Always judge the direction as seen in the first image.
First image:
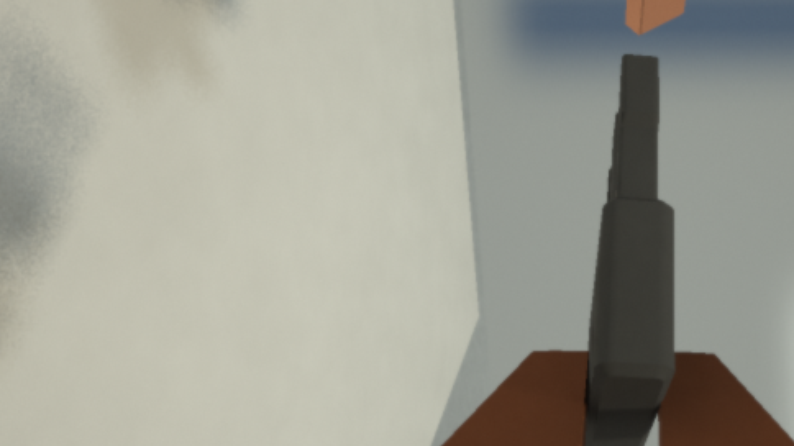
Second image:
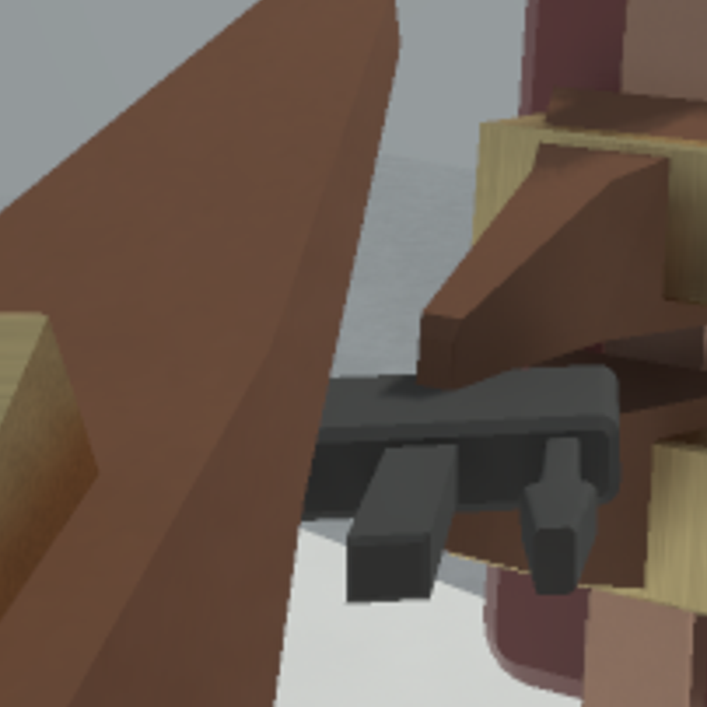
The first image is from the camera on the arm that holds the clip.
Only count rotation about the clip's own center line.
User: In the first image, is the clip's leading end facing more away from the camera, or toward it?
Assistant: away

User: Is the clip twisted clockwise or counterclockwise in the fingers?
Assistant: clockwise

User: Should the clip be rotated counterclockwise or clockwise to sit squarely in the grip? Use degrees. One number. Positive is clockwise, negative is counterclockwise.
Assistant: -5
